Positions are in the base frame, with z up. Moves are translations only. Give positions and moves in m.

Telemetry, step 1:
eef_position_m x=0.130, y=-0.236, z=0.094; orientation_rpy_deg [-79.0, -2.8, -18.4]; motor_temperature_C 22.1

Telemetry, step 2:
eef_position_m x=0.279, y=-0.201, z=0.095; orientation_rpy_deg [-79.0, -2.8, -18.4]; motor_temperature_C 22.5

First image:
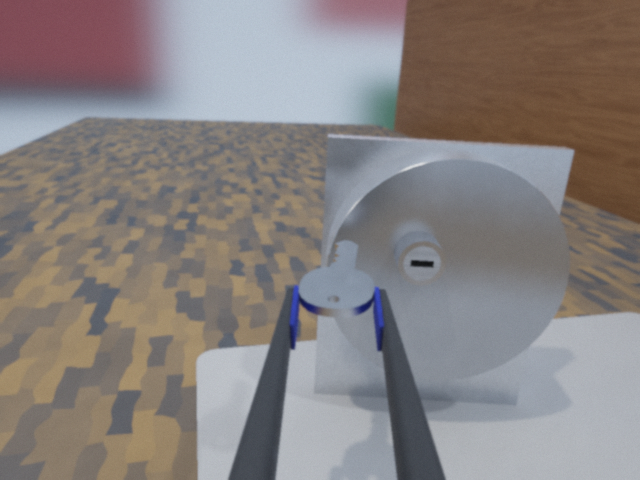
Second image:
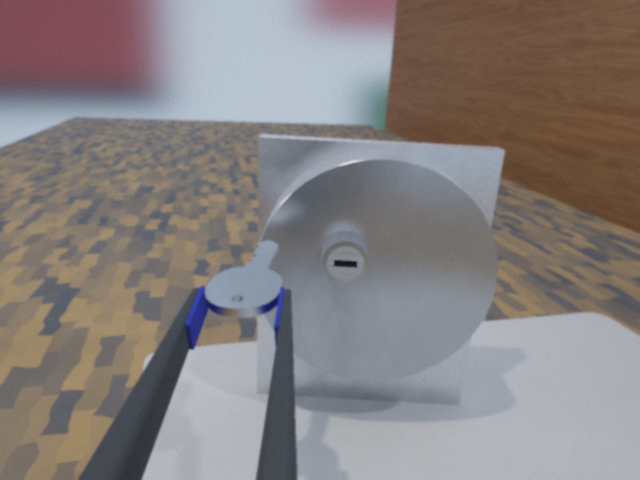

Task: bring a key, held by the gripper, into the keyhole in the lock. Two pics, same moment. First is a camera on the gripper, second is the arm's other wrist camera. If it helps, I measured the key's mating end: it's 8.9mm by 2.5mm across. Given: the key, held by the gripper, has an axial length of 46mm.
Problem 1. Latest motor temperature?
22.5 C
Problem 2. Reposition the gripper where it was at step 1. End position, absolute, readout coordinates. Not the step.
x=0.130, y=-0.236, z=0.094
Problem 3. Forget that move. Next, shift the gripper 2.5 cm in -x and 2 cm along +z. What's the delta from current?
x=-0.025, y=0.000, z=0.020
